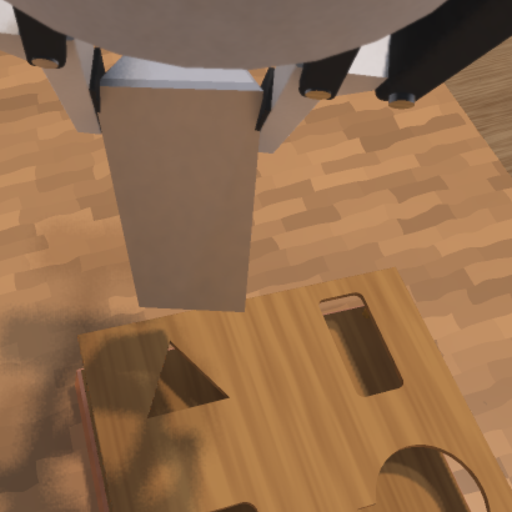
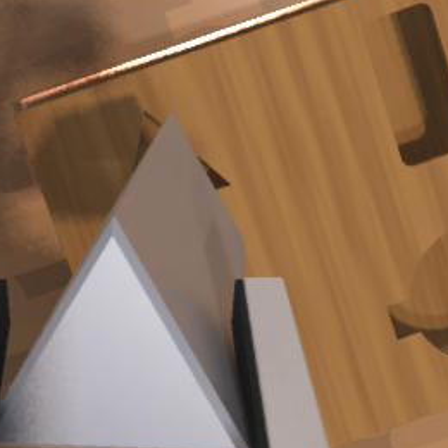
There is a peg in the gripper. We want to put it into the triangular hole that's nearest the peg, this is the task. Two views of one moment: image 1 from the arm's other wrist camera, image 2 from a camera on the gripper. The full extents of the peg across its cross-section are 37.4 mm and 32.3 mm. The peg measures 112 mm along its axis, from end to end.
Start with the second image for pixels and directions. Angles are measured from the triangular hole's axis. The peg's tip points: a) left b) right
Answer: b
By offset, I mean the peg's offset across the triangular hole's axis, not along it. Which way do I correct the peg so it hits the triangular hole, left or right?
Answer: right
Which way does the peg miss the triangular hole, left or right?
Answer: left
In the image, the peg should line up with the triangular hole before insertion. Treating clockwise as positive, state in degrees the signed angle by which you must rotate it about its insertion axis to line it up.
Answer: -20°
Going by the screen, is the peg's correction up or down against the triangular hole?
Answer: The correction is down on the screen.
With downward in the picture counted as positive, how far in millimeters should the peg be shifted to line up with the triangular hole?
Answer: +6.4 mm
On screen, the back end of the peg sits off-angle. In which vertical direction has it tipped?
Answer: Down
